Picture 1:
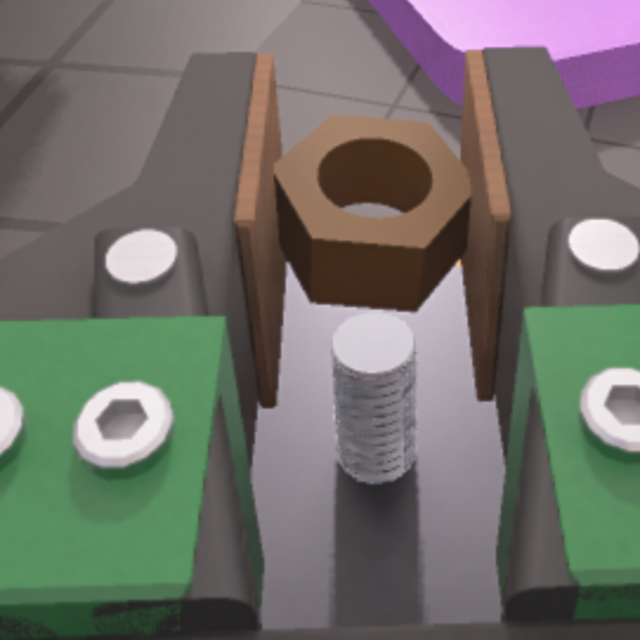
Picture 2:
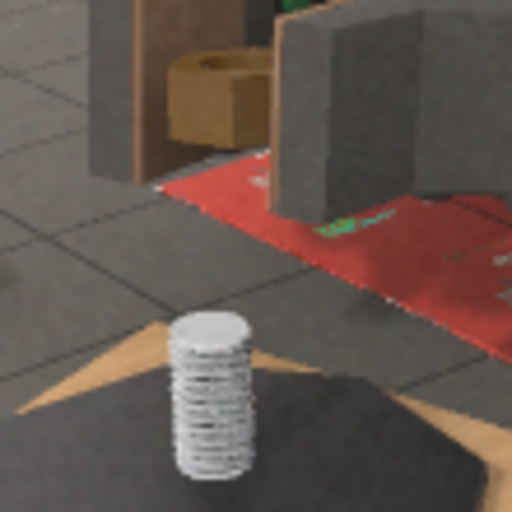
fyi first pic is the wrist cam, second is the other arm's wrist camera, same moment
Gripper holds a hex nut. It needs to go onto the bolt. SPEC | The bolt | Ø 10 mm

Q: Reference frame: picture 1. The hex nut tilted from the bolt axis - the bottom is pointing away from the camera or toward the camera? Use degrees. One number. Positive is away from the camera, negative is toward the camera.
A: 7
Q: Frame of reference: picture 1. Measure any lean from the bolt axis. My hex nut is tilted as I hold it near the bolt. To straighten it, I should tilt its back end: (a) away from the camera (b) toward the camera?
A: a
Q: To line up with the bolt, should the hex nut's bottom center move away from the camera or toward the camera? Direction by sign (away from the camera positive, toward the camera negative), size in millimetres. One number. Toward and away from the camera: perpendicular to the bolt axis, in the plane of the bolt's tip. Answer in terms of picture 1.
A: 9
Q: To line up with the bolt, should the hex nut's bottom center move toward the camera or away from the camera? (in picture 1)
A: away
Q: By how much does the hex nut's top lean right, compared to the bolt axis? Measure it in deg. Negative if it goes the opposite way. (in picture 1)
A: 4
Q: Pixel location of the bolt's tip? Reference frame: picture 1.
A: x=373, y=341
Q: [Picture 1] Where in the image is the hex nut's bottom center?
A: x=369, y=242
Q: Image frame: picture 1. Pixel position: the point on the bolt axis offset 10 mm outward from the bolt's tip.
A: x=371, y=274
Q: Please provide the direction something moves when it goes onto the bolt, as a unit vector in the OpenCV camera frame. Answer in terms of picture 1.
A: [0.01, 0.86, 0.51]
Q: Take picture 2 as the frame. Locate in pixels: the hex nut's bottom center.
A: x=245, y=132
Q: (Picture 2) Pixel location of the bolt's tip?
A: x=209, y=328
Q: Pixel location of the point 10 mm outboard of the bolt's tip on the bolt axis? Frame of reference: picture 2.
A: x=206, y=252
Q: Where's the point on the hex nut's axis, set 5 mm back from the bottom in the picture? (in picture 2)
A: x=243, y=91
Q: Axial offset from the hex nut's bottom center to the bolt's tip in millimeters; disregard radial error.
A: 22 mm
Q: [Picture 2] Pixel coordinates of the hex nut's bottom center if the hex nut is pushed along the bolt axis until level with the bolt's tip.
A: x=250, y=299
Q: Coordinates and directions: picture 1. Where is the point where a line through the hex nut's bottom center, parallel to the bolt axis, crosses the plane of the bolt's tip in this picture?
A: x=374, y=404
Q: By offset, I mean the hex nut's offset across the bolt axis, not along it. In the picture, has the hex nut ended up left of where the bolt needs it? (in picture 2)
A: No
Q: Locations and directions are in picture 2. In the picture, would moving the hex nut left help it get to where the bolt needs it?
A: Yes
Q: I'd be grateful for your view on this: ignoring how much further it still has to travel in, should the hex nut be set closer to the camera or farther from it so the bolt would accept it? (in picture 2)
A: closer
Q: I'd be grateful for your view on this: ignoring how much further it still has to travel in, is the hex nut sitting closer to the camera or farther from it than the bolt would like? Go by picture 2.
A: farther
